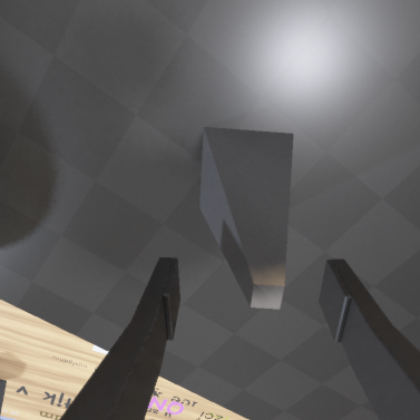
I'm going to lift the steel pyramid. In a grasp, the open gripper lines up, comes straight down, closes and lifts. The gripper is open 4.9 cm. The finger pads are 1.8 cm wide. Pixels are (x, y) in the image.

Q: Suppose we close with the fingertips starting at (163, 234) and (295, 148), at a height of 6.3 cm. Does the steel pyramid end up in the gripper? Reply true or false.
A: false
